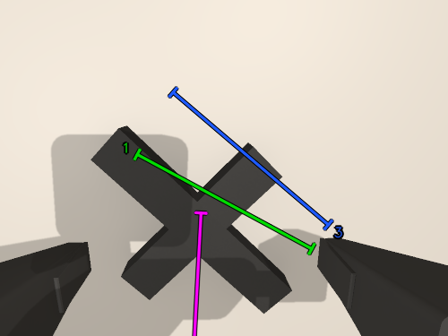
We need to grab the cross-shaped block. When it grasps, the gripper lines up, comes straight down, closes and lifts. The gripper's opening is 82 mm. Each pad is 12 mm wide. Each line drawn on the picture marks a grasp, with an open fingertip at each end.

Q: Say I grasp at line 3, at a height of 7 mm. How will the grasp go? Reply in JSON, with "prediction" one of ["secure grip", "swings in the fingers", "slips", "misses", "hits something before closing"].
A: {"prediction": "secure grip"}
